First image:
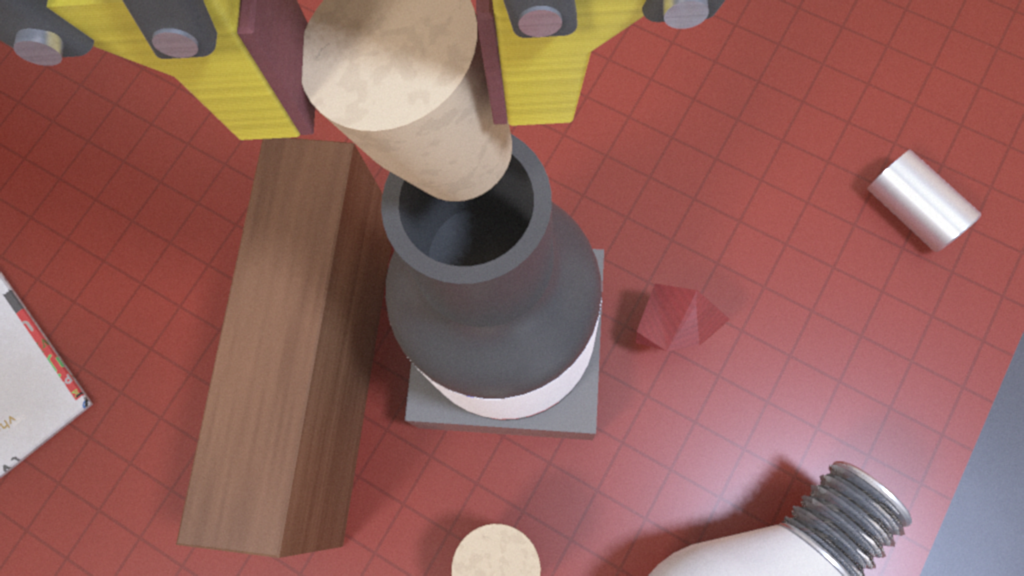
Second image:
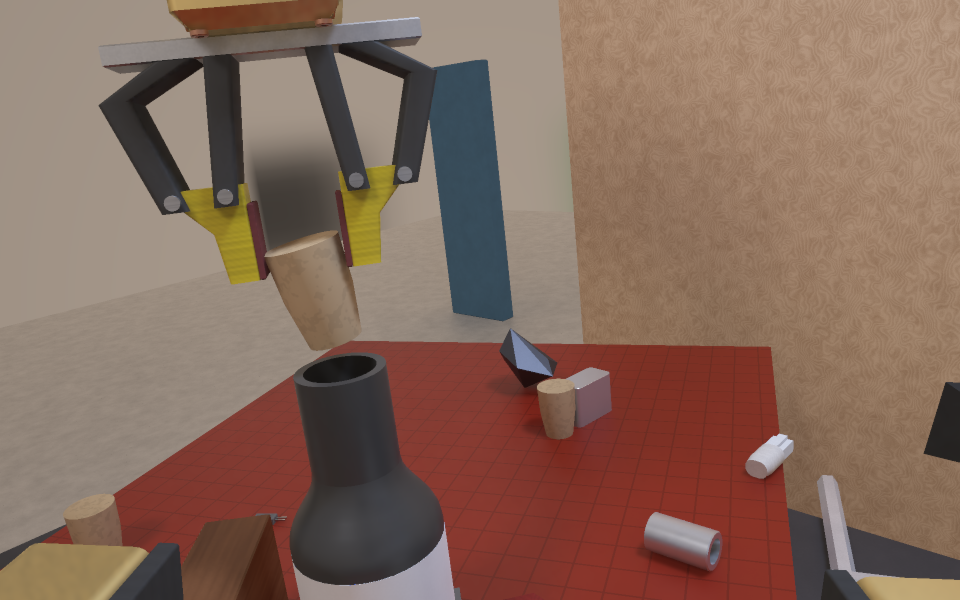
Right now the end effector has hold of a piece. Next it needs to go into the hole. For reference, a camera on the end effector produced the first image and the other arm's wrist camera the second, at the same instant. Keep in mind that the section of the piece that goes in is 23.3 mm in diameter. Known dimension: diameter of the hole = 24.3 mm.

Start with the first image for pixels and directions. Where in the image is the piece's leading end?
(460, 151)
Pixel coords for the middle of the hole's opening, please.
(466, 201)
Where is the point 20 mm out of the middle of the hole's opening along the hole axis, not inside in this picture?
(451, 154)
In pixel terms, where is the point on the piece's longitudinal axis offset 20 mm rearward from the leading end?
(421, 95)
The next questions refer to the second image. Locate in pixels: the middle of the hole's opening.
(340, 368)
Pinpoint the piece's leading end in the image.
(335, 338)
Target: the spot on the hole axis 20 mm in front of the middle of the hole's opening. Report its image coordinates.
(330, 311)
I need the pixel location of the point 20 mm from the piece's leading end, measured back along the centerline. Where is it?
(315, 283)
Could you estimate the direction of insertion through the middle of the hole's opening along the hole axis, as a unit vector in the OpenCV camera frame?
[0.11, 0.96, 0.27]
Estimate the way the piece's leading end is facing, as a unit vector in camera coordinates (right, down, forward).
[0.27, 0.92, 0.29]
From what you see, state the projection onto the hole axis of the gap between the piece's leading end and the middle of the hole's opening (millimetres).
8.7
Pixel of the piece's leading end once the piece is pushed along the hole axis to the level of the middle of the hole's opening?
(340, 363)
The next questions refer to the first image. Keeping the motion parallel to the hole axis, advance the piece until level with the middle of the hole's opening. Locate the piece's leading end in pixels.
(466, 171)
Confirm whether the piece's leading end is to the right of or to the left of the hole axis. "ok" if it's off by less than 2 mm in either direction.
ok
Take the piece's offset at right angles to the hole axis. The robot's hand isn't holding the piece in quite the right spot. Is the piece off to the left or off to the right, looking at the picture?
It's off to the right.
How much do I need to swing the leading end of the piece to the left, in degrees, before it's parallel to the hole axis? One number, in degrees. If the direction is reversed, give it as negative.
9
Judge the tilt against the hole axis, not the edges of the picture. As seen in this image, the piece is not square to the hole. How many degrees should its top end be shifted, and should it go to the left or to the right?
9 degrees, to the right
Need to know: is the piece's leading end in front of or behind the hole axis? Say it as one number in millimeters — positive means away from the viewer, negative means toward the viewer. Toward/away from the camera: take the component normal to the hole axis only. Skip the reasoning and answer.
5.5
